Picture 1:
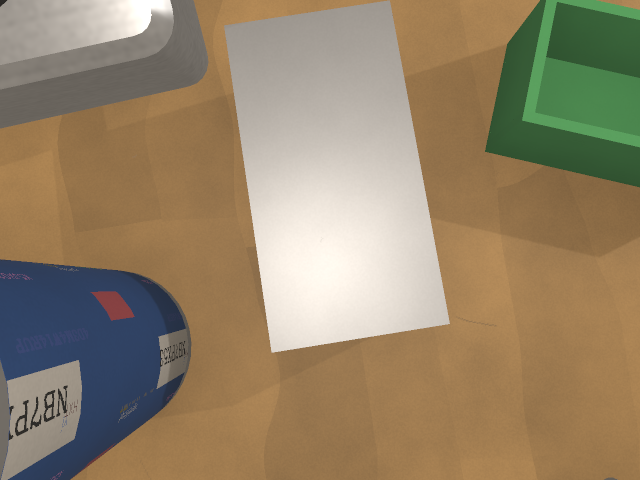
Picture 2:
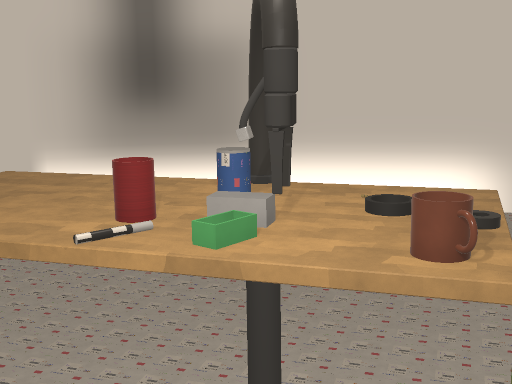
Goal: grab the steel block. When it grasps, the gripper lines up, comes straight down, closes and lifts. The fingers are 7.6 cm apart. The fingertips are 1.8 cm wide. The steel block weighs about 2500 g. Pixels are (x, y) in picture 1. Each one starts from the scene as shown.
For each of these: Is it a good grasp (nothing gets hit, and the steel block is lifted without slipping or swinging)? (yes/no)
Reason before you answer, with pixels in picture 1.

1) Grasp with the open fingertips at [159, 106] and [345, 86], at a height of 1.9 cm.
Way in: a finger hits the steel block at [358, 26].
Answer: no

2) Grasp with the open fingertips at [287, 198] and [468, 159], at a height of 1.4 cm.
Way in: a finger hits the steel block at [273, 200].
Answer: no
